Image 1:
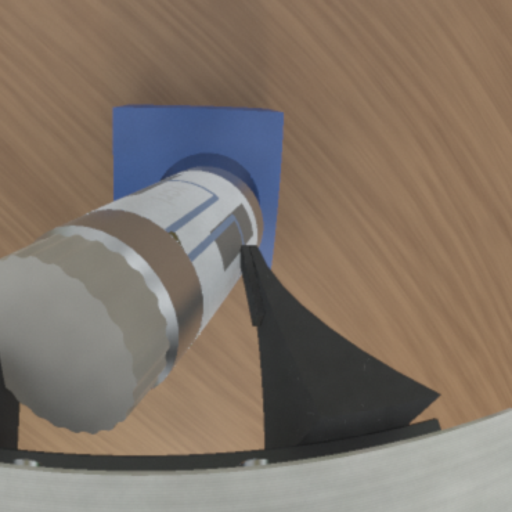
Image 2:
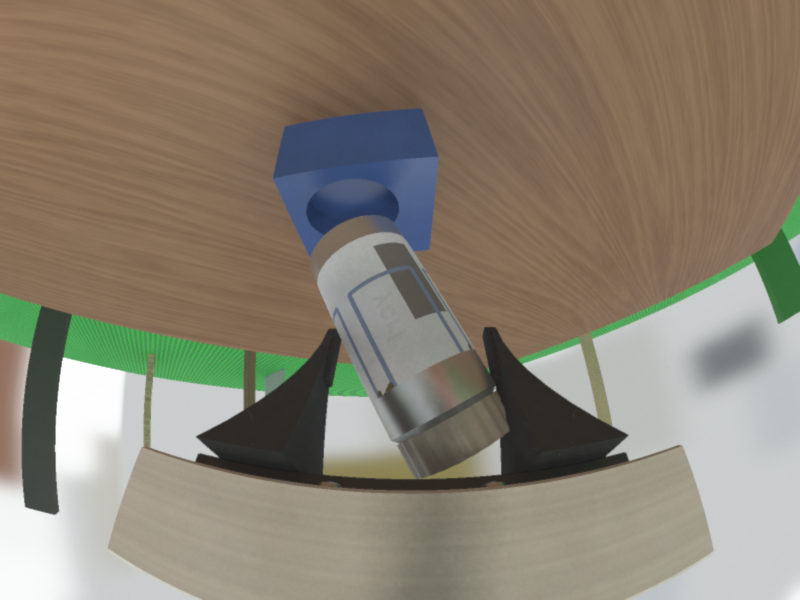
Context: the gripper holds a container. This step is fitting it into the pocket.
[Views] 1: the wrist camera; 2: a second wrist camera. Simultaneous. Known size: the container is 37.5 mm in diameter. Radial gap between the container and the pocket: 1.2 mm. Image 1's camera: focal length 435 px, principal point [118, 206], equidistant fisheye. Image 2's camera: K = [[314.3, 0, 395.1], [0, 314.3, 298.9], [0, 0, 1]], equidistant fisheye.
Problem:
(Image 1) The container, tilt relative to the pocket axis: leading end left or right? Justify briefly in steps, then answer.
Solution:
Leading end at [209, 221]
50 mm back along its center line: [139, 278]
If it were straight, that would be at [215, 286]
The difference has a component of 76.2 px left
At about 4.39 px/mm, that's 76.2 / 4.39 = 17.4 mm
Its tail end leans asin(17.4 / 50) = 20° that way, so its leading end points right
Answer: right
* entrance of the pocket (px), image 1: [206, 206]
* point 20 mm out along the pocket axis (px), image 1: [208, 221]
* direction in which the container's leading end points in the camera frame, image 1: [0.50, -0.24, 0.83]
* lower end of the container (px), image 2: [353, 247]
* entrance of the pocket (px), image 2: [352, 212]
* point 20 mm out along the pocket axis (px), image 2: [354, 251]
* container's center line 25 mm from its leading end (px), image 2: [380, 297]
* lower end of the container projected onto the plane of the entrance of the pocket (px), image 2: [351, 212]
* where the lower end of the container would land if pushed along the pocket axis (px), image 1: [207, 207]
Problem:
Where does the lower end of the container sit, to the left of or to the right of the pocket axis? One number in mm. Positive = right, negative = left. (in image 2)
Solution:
-0.4
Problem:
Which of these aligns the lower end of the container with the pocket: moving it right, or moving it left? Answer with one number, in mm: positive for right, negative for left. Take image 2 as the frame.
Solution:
+0.4
